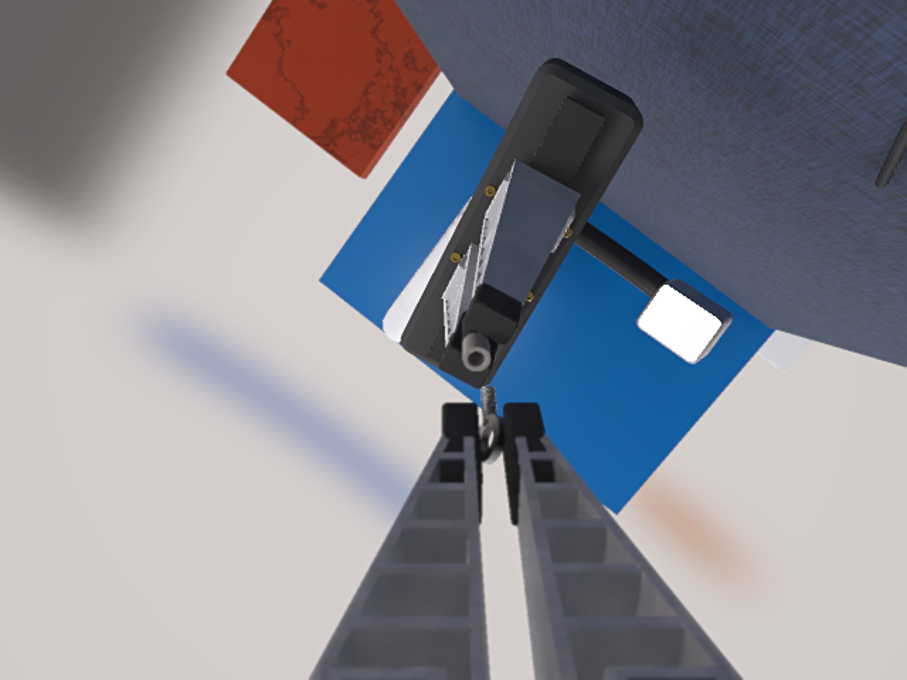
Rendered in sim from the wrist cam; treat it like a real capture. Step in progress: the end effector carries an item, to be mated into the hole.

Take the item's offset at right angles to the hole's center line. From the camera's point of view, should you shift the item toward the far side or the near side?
The far side

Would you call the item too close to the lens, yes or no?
Yes

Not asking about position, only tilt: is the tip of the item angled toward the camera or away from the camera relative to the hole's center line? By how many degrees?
toward, 21°

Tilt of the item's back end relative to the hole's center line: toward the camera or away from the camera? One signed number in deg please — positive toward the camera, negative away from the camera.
-21

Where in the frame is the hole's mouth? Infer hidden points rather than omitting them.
[476, 359]

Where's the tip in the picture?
[488, 389]

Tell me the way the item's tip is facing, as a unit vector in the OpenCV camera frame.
[-0.01, -0.76, 0.65]

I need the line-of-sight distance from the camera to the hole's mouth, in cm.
21.2 cm

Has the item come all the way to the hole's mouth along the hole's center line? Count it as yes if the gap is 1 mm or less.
no

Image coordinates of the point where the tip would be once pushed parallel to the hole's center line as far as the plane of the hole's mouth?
[485, 354]

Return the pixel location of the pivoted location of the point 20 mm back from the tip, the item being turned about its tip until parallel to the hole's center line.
[492, 433]

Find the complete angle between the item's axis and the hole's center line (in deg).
21°
